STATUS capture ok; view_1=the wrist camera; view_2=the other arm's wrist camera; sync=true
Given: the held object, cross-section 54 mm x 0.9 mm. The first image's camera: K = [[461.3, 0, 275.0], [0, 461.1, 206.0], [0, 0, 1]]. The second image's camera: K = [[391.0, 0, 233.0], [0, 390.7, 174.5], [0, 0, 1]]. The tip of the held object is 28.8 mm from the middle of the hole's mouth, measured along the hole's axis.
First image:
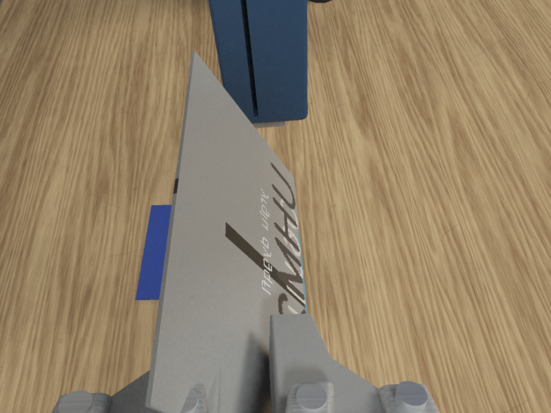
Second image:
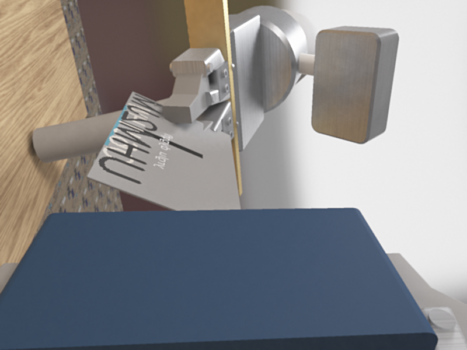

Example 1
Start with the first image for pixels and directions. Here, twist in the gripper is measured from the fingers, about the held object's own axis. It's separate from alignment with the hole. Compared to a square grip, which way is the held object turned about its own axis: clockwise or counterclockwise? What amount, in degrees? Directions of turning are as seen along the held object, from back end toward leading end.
counterclockwise, 31.8°
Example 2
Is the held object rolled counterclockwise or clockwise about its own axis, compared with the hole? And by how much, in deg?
counterclockwise, 26.0°
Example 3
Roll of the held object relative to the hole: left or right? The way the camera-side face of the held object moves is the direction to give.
left
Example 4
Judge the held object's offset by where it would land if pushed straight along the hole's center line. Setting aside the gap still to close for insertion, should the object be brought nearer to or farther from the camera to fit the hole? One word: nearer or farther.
nearer
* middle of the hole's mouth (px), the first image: [248, 48]
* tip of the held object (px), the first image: [249, 122]
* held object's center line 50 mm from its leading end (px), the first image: [252, 268]
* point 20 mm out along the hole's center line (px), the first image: [249, 85]
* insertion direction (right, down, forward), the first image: [-0.05, -0.76, 0.65]
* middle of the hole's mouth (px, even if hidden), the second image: [187, 268]
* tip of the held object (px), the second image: [169, 208]
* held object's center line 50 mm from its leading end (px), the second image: [178, 144]
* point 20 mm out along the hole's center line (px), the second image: [189, 222]
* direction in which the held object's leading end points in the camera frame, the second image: [0.06, 0.48, -0.87]
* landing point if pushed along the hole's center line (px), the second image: [161, 271]
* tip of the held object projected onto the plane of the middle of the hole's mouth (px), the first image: [248, 67]
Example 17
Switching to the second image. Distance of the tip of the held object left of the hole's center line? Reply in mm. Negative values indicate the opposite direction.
7
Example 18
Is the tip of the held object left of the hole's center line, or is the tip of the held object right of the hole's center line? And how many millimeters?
left, 7 mm
